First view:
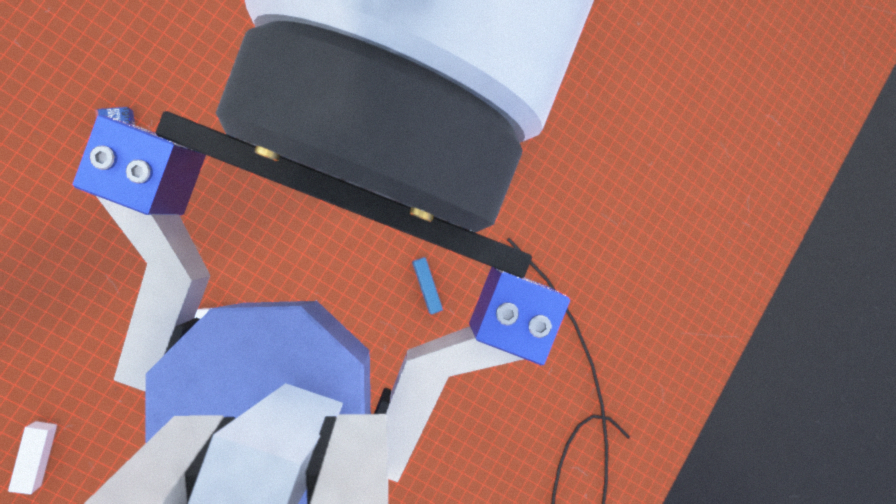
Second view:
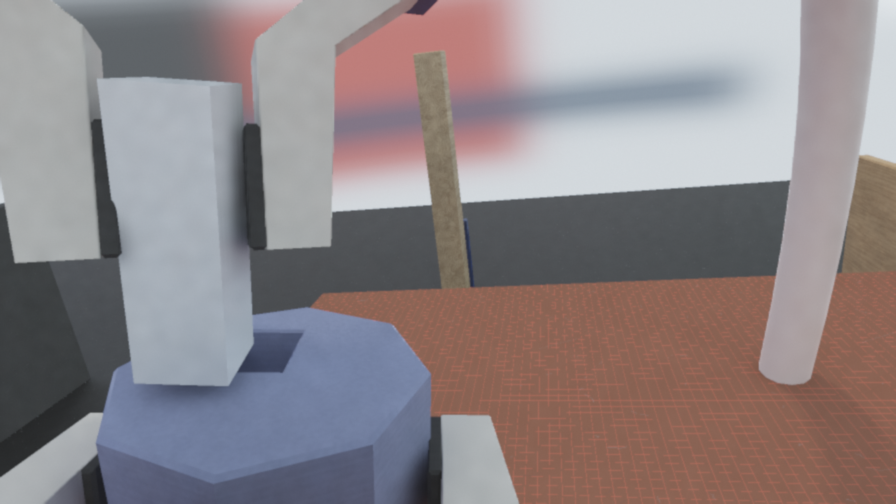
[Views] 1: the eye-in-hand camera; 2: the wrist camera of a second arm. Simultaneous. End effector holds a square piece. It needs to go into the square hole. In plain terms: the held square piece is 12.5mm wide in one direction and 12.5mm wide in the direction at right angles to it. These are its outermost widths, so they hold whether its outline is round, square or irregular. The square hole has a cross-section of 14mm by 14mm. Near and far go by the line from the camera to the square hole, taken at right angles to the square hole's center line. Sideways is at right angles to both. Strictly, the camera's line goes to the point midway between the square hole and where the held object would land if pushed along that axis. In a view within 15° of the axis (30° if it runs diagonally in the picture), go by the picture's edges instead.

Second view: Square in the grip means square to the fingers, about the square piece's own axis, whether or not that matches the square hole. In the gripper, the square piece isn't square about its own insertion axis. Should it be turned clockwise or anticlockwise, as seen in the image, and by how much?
anticlockwise, 19°
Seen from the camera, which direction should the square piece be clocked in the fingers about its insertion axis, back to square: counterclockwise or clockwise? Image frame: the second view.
counterclockwise
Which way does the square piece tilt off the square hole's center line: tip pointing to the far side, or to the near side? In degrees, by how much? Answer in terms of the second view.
1° to the far side
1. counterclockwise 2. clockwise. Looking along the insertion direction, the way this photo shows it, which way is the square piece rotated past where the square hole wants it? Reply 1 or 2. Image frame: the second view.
1
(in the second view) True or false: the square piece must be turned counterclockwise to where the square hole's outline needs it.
False
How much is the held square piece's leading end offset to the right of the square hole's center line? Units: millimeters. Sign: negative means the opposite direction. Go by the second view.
-7.7
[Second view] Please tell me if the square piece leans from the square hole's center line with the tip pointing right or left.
Left
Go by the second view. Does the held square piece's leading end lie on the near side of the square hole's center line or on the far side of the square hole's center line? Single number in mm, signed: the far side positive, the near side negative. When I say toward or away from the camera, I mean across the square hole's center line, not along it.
-6.7
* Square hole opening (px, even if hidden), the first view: (269, 452)
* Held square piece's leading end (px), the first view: (303, 422)
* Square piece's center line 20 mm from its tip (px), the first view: (278, 451)
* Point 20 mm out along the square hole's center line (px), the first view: (242, 489)
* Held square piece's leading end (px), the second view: (198, 361)
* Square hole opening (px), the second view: (250, 349)
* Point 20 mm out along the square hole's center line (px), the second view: (238, 232)
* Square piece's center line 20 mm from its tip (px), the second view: (187, 231)
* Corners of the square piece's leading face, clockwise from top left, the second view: (172, 340), (253, 343), (228, 386), (133, 383)
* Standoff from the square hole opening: 2.7 mm
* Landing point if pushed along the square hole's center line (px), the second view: (200, 377)
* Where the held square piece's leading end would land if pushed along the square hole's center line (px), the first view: (306, 419)
